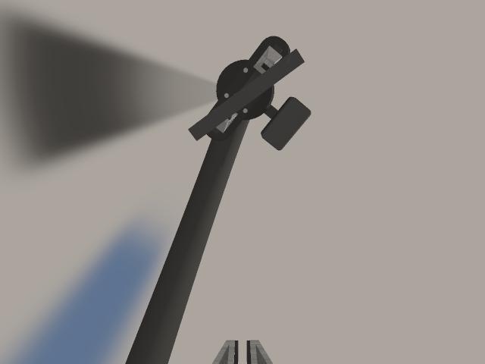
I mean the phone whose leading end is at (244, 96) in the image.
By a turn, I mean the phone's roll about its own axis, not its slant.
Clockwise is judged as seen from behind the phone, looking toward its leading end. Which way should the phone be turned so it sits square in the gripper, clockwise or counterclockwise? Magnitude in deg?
clockwise, 16 degrees
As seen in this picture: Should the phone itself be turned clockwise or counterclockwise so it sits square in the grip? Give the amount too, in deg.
counterclockwise, 16 degrees
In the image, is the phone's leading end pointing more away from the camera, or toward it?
toward
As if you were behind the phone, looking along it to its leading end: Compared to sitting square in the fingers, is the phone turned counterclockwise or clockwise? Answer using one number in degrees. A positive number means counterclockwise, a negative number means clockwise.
+16
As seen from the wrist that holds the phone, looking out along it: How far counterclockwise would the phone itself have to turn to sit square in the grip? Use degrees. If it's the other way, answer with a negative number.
-16
